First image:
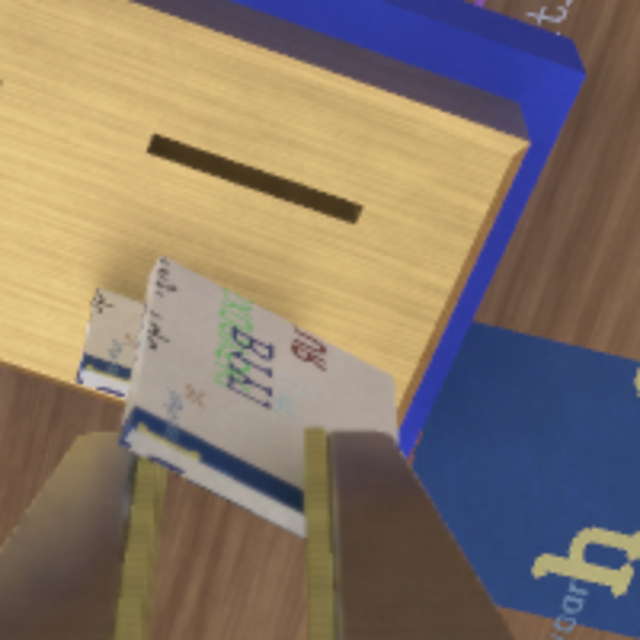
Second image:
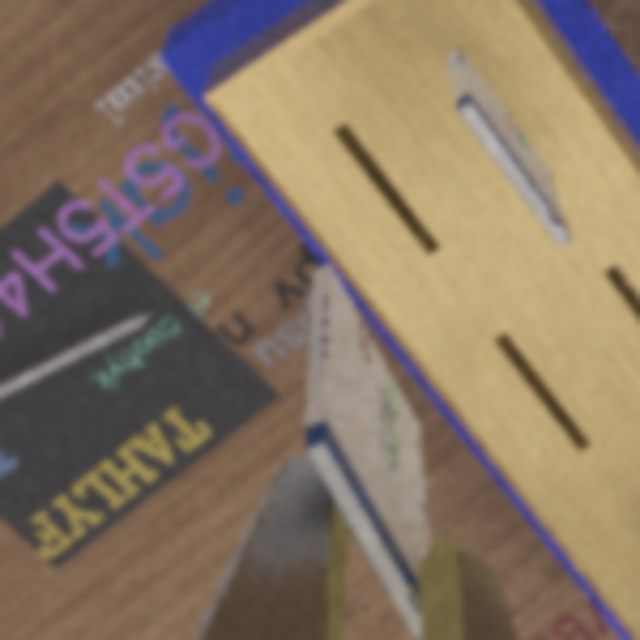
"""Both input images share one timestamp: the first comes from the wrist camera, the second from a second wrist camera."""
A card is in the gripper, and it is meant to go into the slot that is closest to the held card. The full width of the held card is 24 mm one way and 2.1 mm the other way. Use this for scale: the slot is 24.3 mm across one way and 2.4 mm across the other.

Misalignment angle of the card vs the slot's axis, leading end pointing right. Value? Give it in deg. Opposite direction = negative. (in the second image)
0
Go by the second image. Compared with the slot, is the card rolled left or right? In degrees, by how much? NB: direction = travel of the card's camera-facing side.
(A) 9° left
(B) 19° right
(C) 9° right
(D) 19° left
C
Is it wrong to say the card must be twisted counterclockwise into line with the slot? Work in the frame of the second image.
No
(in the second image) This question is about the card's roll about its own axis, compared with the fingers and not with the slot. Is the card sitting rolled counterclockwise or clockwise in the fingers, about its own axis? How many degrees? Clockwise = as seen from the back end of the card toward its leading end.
Clockwise, 30°
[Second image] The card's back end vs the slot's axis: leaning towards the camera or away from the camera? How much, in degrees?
0°
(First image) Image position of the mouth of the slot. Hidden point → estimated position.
x=255, y=179
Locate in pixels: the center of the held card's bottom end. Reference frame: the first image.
x=272, y=324
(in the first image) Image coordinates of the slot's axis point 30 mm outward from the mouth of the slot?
x=248, y=294
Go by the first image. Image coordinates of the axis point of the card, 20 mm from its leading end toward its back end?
x=267, y=430
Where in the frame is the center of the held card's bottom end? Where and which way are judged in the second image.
x=367, y=349
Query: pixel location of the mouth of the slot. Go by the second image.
x=387, y=190
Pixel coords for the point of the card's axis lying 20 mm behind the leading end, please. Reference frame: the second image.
x=370, y=460
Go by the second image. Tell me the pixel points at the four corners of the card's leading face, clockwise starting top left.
x=313, y=270, x=330, y=262, x=420, y=425, x=404, y=432
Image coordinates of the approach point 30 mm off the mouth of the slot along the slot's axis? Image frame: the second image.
x=393, y=298
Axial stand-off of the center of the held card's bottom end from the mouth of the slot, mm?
40.8 mm
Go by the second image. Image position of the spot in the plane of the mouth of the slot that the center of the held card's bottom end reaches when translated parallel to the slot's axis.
x=365, y=192
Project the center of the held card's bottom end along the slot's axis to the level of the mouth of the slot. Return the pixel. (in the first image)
x=277, y=161
